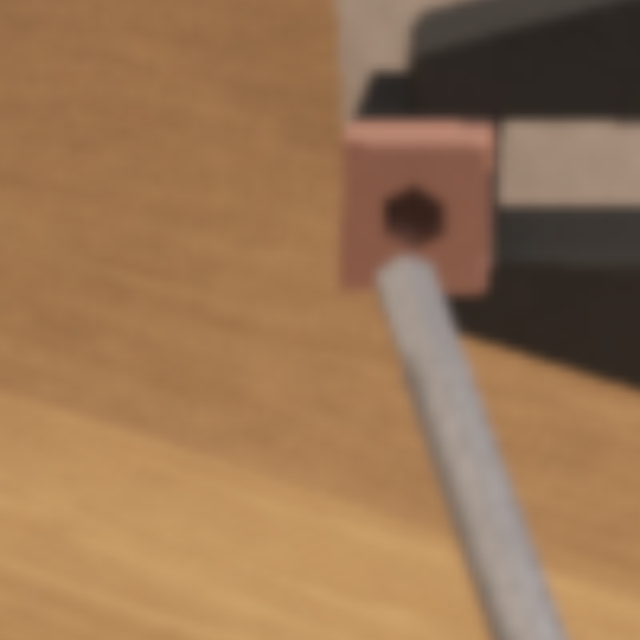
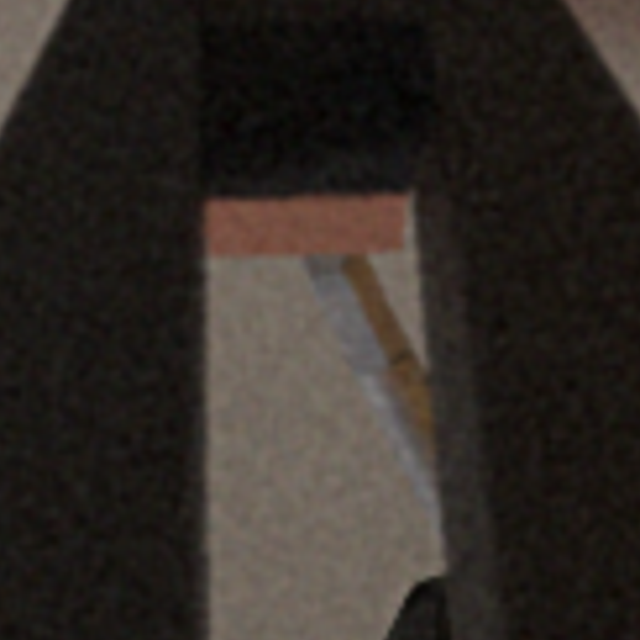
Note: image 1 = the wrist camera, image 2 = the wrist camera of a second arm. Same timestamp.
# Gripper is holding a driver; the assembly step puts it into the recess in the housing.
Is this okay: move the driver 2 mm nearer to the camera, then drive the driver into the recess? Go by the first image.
No. Tilt the driver's rear end 21° to the left and 16° nearer to the camera, pivoting on its leading end. Twist it 6° clockwise, as seen from its rear end. Then make that move, and guide it straight in.
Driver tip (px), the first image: (403, 278)
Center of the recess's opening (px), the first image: (413, 218)
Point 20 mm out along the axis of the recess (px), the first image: (389, 303)
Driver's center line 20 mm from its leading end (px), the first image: (466, 463)
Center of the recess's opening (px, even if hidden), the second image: (302, 182)
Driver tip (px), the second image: (328, 252)
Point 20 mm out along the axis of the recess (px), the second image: (297, 330)
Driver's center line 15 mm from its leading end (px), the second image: (399, 393)
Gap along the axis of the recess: 9 mm
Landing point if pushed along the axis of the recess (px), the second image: (332, 181)
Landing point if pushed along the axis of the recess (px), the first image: (413, 241)
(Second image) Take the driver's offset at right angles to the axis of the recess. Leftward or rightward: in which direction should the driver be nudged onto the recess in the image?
Leftward
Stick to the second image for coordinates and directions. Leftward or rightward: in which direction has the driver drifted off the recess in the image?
Rightward
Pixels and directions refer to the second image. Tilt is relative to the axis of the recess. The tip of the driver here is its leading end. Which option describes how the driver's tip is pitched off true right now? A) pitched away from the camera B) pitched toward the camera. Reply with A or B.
A
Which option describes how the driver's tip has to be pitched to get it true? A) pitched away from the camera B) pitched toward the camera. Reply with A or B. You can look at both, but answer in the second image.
B
